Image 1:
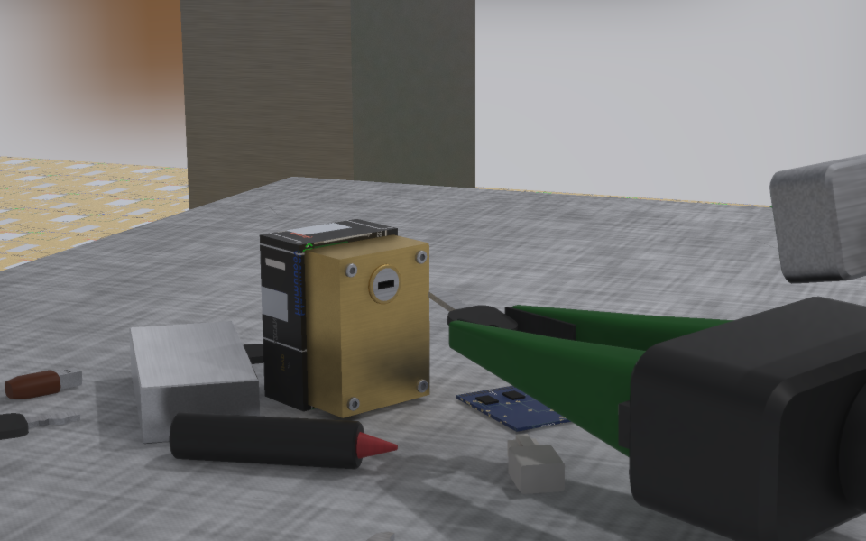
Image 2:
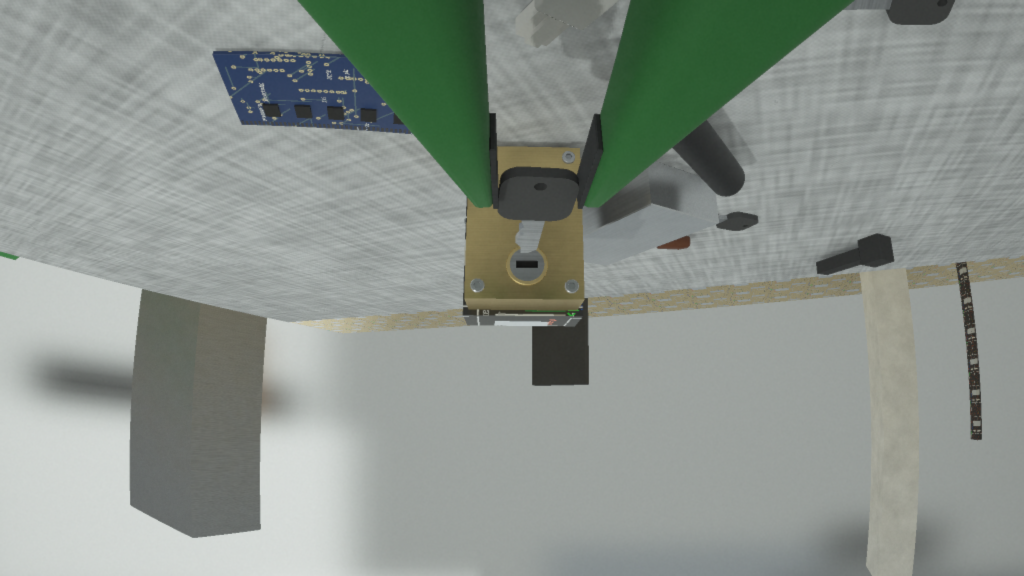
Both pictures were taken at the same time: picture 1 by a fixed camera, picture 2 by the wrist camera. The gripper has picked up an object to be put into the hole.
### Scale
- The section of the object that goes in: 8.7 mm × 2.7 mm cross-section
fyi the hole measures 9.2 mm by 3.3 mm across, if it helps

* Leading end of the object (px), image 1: x=432, y=290
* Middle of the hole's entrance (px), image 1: x=386, y=284
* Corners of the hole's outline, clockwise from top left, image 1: x=377, y=282, x=394, y=279, x=394, y=286, x=377, y=289
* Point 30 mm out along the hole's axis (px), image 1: x=430, y=296
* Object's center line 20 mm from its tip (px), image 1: x=460, y=308
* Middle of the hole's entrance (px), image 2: x=527, y=264
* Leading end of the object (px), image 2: x=524, y=249
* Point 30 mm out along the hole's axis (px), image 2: x=529, y=242
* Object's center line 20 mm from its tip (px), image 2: x=530, y=221
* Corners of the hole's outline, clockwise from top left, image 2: x=516, y=260, x=537, y=260, x=537, y=268, x=516, y=267
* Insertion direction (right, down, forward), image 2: [-0.01, 0.22, 0.97]
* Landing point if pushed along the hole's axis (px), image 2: x=521, y=269
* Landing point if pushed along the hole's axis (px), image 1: x=389, y=278
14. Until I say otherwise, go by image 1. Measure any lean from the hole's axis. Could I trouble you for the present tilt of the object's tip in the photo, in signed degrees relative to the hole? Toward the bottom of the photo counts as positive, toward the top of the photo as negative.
-13°
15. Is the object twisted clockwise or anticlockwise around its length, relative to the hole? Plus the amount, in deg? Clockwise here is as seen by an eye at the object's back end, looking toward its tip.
1 degree anticlockwise
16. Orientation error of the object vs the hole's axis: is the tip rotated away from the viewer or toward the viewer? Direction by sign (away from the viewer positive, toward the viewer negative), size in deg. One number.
0
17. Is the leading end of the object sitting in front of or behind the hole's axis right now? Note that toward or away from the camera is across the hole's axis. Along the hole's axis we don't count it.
Behind
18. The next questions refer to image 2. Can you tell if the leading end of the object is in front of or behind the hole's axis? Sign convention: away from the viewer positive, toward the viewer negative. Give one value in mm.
-3
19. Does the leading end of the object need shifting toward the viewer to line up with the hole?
No
